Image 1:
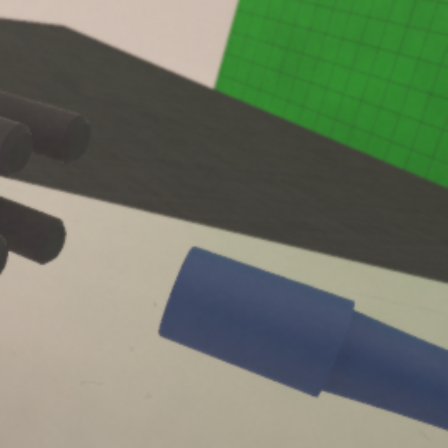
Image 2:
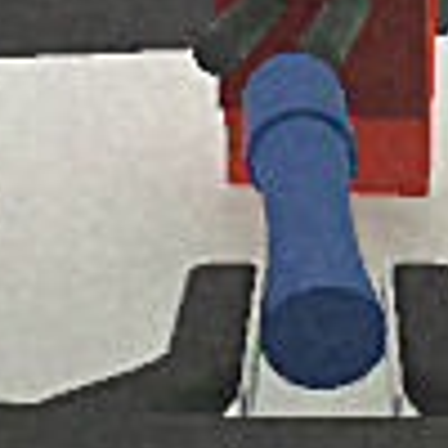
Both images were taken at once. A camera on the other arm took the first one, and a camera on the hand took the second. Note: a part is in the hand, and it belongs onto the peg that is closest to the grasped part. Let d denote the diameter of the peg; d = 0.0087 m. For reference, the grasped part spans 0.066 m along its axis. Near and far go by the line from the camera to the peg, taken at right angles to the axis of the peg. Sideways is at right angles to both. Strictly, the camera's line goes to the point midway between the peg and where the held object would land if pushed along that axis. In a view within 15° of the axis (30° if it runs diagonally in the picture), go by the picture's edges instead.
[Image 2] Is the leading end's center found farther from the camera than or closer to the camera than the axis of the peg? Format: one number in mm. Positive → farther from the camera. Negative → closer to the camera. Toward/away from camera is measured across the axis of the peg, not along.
-0.2
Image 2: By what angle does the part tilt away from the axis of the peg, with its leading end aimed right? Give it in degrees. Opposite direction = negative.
-13
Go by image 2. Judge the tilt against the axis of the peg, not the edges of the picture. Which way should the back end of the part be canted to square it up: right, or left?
It should be canted left.
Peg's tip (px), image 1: [55, 243]
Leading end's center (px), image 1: [175, 290]
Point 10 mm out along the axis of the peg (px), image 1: [108, 264]
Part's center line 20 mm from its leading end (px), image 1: [310, 340]
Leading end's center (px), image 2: [293, 98]
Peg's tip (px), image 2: [314, 60]
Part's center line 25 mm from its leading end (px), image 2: [301, 165]
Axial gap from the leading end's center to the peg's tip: 21.5 mm
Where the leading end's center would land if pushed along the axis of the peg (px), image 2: [316, 60]
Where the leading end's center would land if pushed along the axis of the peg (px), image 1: [56, 243]
